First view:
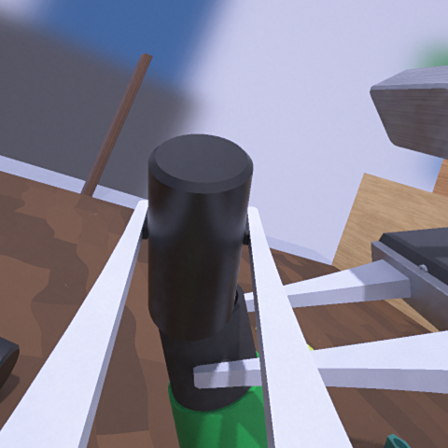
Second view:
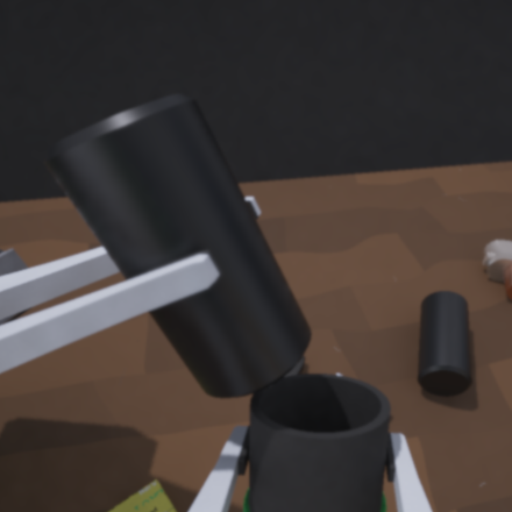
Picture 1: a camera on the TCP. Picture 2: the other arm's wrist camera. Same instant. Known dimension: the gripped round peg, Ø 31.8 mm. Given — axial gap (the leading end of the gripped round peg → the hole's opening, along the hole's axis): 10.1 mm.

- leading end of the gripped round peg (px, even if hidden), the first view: (191, 301)
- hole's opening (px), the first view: (200, 302)
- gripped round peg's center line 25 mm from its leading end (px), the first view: (194, 251)
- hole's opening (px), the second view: (321, 401)
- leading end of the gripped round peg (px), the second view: (259, 360)
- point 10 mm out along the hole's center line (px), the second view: (322, 366)
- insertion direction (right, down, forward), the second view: [-0.06, 0.97, 0.23]
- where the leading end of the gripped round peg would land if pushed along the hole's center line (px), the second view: (259, 395)
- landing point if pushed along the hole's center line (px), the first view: (196, 328)
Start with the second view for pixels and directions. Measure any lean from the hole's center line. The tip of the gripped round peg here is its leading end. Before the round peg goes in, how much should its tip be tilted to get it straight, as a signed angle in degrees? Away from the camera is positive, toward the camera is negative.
-13°
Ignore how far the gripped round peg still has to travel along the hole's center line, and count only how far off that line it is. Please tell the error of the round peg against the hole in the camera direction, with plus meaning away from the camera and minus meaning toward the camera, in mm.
+3.3 mm
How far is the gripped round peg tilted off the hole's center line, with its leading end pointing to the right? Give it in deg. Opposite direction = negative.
26
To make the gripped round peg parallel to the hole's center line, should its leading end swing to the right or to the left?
left
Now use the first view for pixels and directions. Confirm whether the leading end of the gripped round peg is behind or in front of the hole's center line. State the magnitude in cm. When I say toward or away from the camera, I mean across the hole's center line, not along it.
in front, 1.67 cm
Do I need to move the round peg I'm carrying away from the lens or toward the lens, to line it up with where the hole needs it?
I need to move it away from the lens.
